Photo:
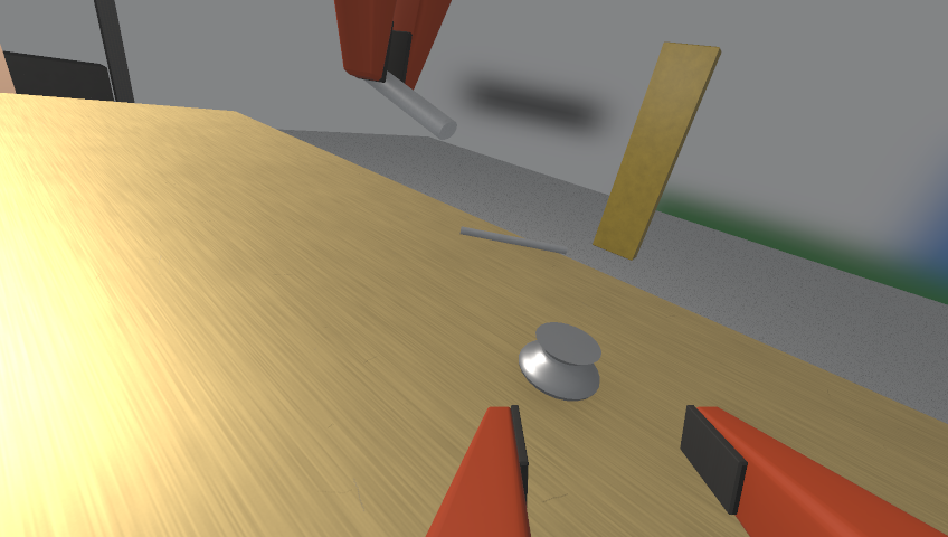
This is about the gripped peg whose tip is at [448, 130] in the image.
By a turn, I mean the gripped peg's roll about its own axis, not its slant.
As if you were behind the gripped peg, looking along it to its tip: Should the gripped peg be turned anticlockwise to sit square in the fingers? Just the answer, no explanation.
yes

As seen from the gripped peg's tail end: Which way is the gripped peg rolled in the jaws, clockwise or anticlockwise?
clockwise
